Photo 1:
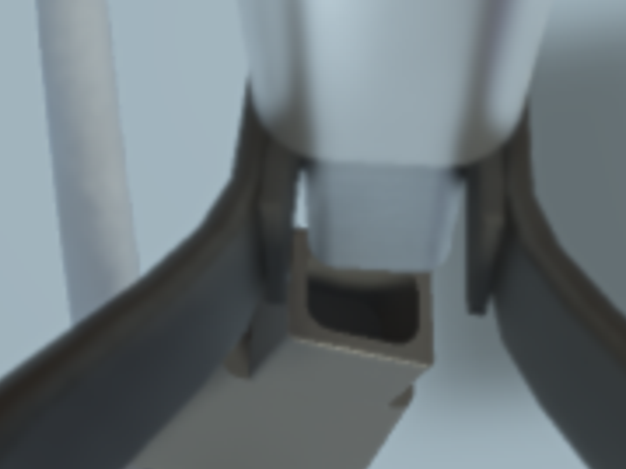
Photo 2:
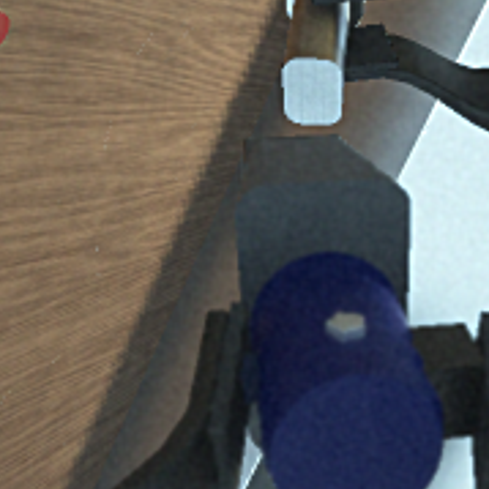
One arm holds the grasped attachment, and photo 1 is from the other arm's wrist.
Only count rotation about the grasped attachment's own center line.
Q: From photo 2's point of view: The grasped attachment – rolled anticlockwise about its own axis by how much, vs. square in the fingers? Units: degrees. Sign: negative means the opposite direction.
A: +2
